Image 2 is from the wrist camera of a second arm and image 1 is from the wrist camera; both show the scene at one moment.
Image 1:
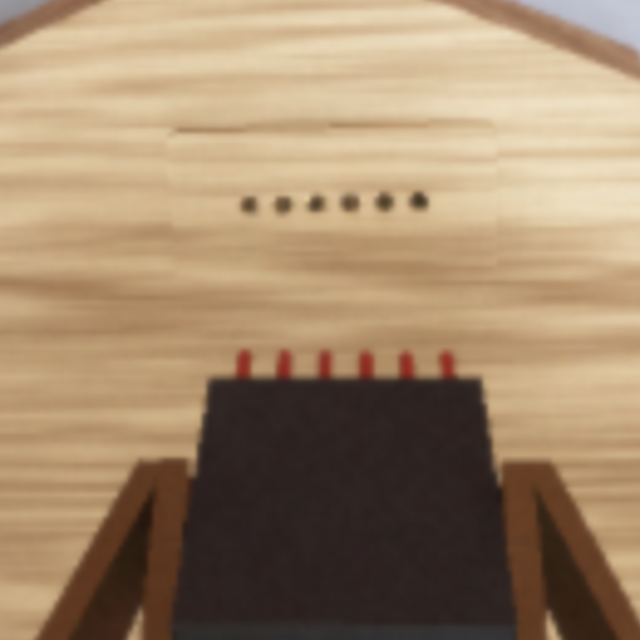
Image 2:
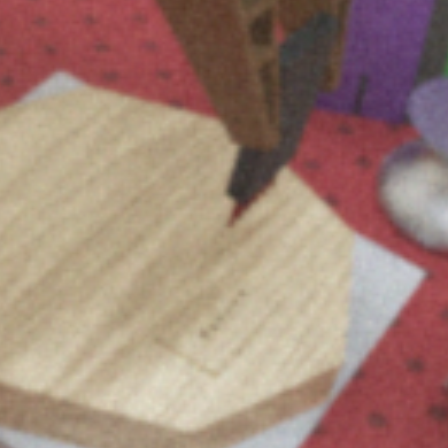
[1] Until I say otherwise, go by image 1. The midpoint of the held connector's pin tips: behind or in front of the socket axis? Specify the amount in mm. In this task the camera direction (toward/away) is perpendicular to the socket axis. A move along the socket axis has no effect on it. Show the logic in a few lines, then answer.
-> Image 1: tip at [345, 357], socket at [333, 204]
Image 2: tip at [251, 205], socket at [224, 313]
Let g be the gap along the axis, d the offset away from image 1's camera, and s the offset to the right in image 1
s ≈ 0.9 mm
In image 1 it looks 9.6 mm out along the axis: 0.36 g + 0.93 d - 0.01 s = 9.6
In image 2 it looks 16.9 mm out along the axis: 0.72 g + 0.22 d - 0.66 s = 16.9
Solving: g = 24.0 mm, d = 1.1 mm
So: Behind, 1.1 mm
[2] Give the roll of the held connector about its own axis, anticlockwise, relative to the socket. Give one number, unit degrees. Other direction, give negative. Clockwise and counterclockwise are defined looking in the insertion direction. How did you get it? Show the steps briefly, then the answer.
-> Across its tip, its midline runs from [239, 357] to [452, 358]
Matched to the socket, that would run from [239, 360] to [452, 355]
So it's rolled about 2° clockwise
So: -2
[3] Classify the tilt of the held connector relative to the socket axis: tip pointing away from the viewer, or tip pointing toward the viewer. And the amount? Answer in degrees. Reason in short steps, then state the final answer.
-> If it were straight, the held connector would be seen about 26° from end-on
It's seen about 26° from end-on
Its rear end leans 26 - 26 = 0°
So: 0 deg
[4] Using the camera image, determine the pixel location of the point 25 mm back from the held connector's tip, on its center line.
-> [344, 574]
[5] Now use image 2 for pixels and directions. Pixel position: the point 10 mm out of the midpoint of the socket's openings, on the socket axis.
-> [238, 270]
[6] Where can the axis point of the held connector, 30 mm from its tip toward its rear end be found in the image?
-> [301, 48]
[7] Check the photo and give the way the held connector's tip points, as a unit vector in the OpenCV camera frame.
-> [-0.16, 0.75, 0.65]
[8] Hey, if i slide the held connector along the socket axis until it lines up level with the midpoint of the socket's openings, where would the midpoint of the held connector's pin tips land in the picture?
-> [215, 312]
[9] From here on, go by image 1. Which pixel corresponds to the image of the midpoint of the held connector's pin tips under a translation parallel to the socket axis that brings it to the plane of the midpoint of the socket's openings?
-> [346, 218]
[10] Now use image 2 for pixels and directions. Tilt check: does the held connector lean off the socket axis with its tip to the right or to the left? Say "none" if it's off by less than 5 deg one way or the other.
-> none
